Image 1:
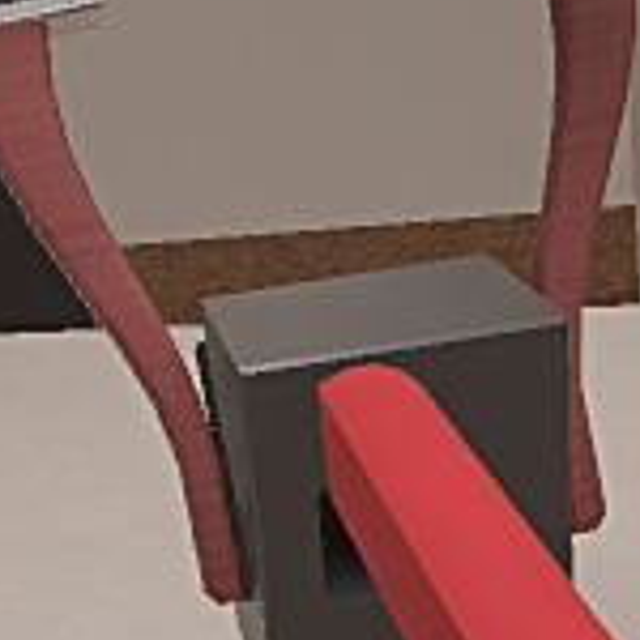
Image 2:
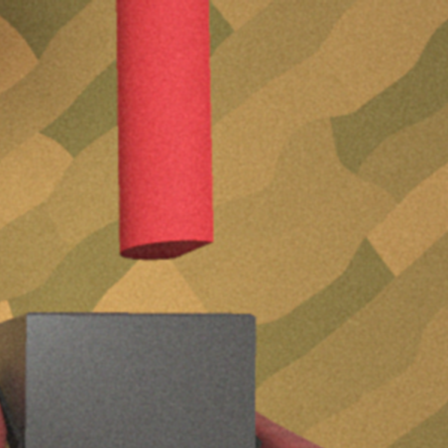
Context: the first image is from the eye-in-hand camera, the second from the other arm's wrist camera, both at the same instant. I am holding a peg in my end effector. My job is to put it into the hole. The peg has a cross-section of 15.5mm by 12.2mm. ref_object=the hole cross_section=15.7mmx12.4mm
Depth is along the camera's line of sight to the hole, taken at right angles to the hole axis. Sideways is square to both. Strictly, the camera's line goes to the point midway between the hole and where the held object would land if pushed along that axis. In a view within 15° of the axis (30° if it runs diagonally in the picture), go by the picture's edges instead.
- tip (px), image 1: [364, 435]
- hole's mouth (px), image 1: [360, 540]
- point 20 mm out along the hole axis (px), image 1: [398, 606]
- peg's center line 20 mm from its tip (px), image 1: [408, 505]
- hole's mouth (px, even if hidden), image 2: [127, 321]
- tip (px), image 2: [167, 250]
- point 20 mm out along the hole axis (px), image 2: [127, 221]
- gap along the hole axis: 11.1 mm
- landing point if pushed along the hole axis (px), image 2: [167, 315]
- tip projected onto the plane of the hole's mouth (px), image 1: [344, 406]
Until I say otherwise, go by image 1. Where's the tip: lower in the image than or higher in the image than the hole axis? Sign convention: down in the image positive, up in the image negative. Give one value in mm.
-16.1
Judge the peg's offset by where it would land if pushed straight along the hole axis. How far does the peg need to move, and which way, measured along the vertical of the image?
16.1 mm toward the bottom
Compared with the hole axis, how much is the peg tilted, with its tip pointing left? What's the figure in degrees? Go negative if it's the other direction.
0.6
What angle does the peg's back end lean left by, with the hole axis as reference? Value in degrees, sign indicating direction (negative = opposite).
-0.6
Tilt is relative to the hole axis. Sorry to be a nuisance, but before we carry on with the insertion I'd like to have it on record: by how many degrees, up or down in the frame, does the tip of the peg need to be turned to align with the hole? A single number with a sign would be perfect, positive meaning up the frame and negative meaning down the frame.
-2.7°
